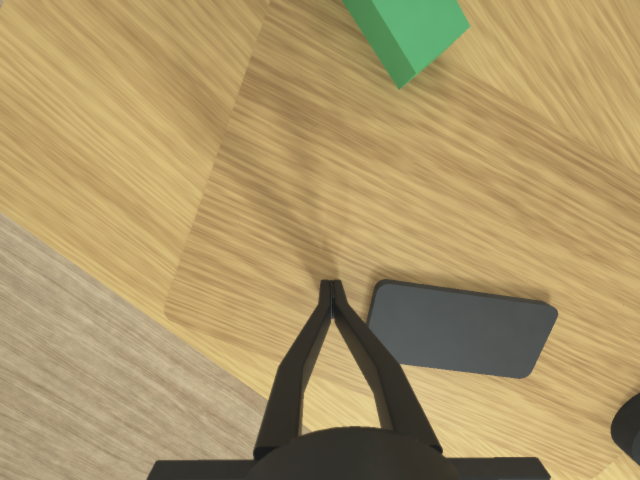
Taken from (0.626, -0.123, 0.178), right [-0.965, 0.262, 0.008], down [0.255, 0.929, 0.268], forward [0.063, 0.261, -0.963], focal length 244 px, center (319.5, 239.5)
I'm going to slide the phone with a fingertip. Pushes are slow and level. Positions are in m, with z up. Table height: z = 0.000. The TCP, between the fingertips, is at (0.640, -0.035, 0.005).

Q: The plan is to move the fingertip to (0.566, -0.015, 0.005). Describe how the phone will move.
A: It slides, and turns clockwise by about 15° (seen from above).

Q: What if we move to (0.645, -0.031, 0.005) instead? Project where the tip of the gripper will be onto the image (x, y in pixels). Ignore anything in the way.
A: (325, 295)

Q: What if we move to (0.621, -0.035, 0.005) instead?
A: (354, 284)

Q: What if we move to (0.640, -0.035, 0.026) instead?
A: (332, 303)
